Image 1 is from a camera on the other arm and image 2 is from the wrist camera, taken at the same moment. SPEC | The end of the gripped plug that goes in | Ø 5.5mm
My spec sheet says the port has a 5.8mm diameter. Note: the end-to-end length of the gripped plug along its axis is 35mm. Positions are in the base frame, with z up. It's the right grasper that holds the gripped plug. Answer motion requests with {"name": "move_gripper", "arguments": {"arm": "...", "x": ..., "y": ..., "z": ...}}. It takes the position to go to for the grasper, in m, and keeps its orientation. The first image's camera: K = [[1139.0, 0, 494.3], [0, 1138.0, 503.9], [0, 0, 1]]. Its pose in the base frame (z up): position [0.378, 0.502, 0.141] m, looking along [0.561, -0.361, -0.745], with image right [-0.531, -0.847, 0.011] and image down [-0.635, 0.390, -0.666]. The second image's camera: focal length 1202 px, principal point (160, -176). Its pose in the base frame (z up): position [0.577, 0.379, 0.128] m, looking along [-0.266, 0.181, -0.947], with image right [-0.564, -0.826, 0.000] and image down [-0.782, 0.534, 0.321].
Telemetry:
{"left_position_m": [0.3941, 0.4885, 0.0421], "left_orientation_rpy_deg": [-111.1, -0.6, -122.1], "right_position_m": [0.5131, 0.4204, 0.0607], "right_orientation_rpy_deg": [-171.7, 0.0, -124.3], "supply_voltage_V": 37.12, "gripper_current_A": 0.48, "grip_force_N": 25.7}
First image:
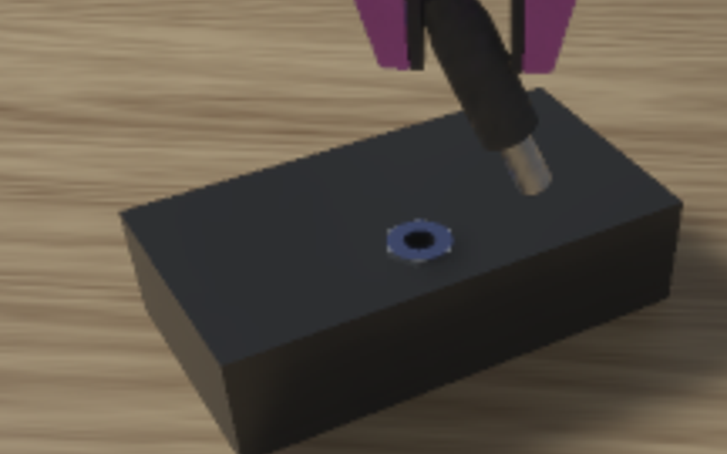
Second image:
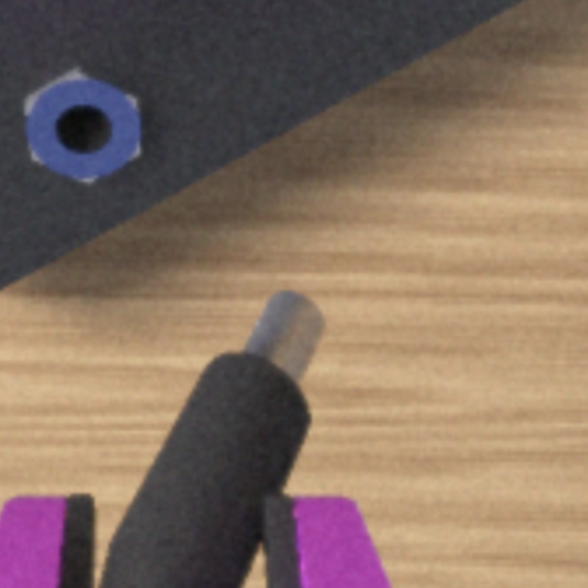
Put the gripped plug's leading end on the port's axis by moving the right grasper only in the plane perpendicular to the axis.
{"name": "move_gripper", "arguments": {"arm": "right", "x": 0.5311, "y": 0.4323, "z": 0.0607}}
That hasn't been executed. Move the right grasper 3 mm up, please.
{"name": "move_gripper", "arguments": {"arm": "right", "x": 0.5131, "y": 0.4204, "z": 0.0637}}
